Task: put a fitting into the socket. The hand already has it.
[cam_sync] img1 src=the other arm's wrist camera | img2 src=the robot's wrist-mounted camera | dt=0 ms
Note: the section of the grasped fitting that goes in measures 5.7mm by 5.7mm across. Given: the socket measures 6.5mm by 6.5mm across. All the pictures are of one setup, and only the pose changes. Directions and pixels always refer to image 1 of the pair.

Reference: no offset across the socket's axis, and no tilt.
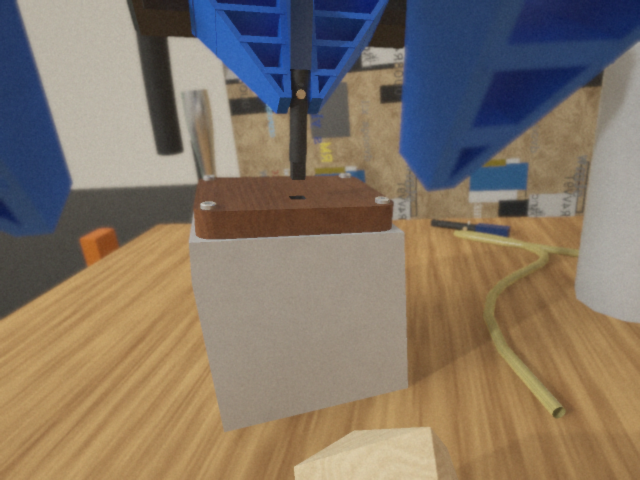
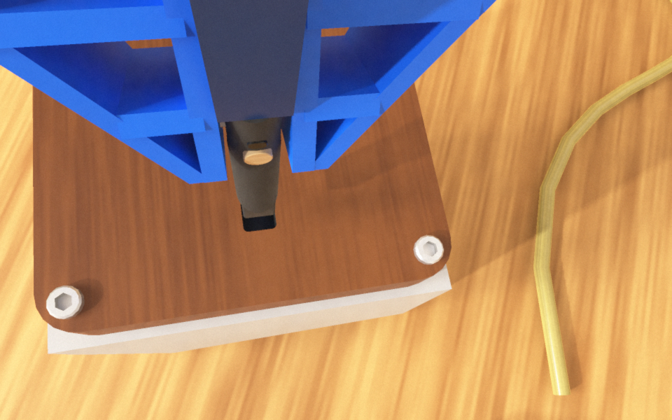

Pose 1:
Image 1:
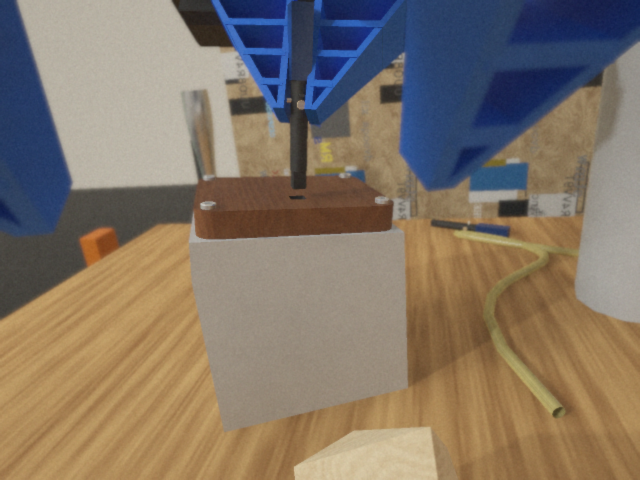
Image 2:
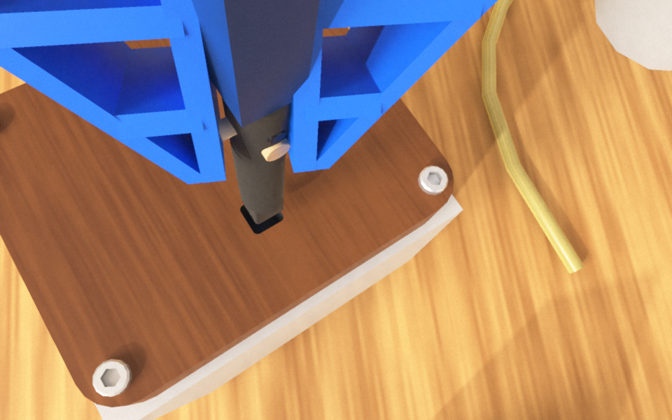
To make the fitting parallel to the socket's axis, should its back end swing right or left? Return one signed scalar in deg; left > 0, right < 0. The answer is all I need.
0

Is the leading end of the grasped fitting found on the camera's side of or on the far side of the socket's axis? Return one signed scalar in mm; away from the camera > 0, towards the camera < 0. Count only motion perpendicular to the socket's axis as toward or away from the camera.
0.1

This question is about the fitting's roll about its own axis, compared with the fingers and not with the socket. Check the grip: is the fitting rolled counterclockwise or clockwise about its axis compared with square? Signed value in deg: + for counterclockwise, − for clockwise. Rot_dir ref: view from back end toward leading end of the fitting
24

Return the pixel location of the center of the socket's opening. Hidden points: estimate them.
[297, 197]

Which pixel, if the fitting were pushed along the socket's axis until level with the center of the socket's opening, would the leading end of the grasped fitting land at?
[298, 197]

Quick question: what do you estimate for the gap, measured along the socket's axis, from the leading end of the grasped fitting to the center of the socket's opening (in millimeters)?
4.0
